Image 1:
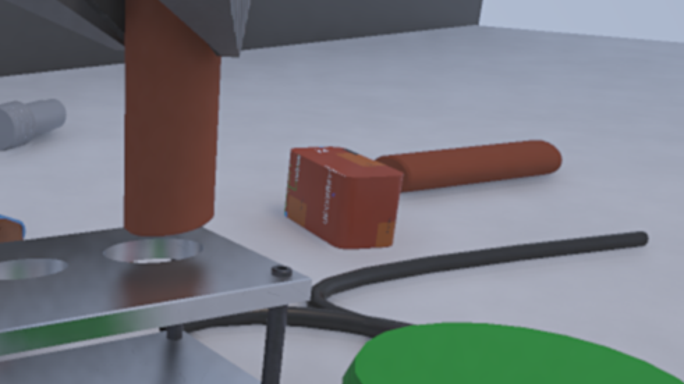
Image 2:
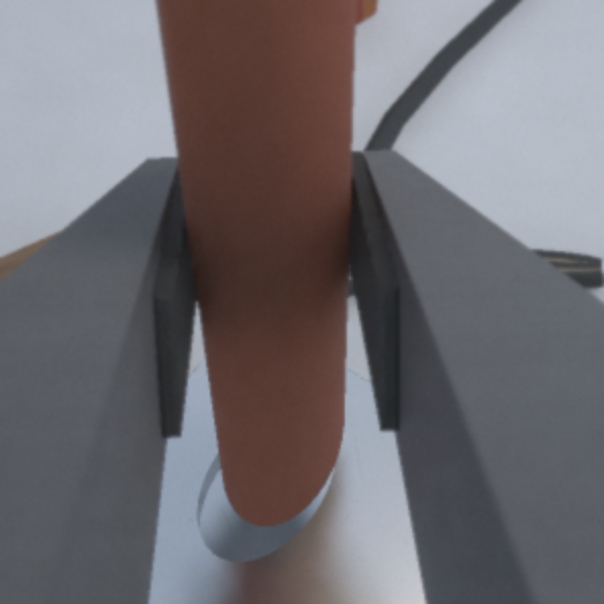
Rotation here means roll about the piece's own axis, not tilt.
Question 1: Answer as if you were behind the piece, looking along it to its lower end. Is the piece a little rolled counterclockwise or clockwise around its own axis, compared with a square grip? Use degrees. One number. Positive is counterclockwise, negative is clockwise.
-22.0
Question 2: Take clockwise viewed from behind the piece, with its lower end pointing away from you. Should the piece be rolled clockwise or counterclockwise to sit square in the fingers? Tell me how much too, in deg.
Counterclockwise, 22.0°
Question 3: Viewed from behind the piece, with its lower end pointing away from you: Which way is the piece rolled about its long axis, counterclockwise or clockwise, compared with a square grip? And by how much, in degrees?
Clockwise, 22.0°
